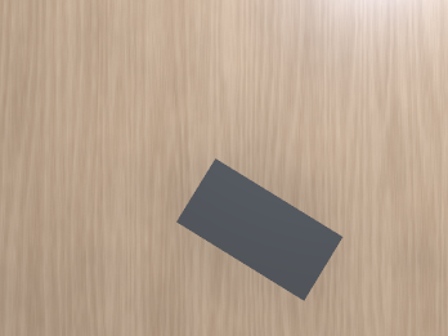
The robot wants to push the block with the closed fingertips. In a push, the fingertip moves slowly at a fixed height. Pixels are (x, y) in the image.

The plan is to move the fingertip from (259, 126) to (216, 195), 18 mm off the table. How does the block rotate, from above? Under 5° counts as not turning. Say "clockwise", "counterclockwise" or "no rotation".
counterclockwise
